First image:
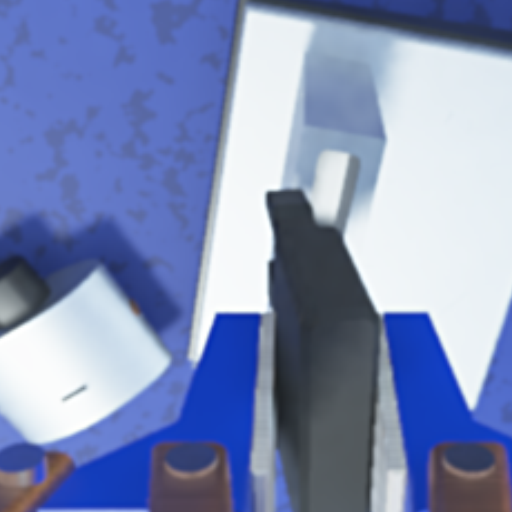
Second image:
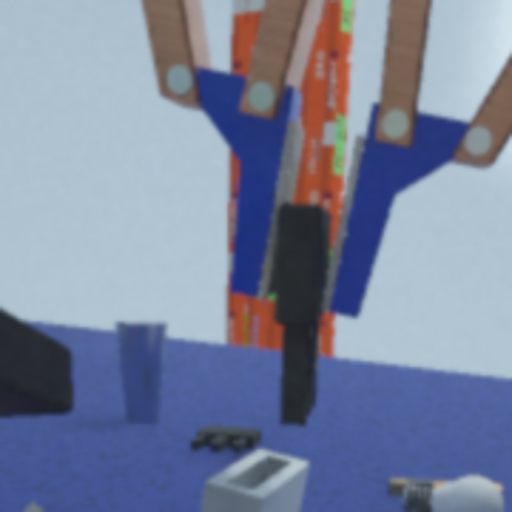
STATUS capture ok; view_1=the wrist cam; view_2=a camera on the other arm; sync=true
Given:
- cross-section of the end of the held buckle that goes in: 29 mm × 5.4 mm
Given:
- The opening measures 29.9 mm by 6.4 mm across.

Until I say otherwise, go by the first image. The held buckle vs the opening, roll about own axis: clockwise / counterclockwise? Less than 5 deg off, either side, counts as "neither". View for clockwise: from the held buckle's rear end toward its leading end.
Counterclockwise
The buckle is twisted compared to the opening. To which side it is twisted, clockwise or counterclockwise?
Counterclockwise
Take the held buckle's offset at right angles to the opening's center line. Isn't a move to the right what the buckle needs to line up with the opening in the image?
Yes
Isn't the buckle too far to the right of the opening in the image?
No
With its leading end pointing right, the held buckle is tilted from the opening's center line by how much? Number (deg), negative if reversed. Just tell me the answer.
-9
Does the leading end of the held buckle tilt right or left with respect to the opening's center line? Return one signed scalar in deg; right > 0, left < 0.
-9
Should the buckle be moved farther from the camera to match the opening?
Yes
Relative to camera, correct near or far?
Far
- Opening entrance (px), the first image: (322, 243)
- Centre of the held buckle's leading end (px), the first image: (284, 274)
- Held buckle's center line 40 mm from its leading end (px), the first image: (338, 443)
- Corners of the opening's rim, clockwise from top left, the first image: (320, 149), (362, 156), (324, 329), (286, 323)
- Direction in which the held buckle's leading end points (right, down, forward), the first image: [-0.16, -0.53, 0.84]
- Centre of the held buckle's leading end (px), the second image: (298, 414)
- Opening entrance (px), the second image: (261, 471)
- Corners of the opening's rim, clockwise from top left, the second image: (224, 482), (268, 455), (293, 461), (253, 490)
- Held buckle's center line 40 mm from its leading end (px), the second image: (306, 209)
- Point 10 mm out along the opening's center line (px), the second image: (269, 427)
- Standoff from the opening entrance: 14 mm
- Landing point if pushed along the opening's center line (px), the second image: (285, 479)
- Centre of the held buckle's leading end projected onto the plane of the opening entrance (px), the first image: (285, 233)
